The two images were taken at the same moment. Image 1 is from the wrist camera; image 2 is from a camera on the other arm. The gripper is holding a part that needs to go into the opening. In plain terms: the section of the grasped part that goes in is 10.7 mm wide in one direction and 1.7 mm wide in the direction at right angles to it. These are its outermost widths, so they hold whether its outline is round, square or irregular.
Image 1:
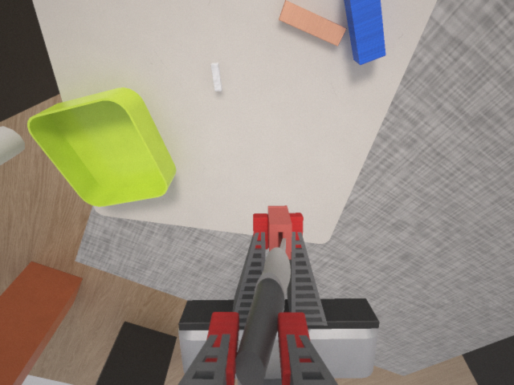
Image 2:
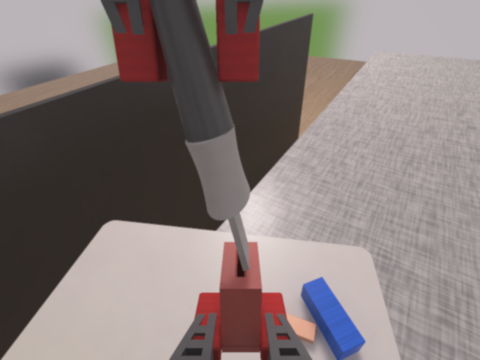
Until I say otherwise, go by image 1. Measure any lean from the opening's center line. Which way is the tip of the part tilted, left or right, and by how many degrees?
Right, 13 degrees
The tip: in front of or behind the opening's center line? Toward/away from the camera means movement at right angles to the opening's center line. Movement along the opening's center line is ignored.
Behind
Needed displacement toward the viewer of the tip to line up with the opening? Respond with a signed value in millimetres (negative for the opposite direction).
+1
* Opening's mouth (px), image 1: (280, 242)
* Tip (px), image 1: (284, 247)
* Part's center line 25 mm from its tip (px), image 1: (275, 278)
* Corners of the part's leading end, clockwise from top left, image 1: (282, 238), (286, 238), (285, 256), (282, 255)
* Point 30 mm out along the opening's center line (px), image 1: (286, 280)
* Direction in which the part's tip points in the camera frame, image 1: [0.24, -0.31, 0.92]
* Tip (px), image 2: (246, 257)
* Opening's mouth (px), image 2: (240, 262)
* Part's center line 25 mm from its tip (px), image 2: (224, 179)
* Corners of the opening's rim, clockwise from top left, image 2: (237, 250), (244, 250), (244, 275), (236, 275)
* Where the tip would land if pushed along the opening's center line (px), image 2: (246, 265)
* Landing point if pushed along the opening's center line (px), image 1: (283, 244)
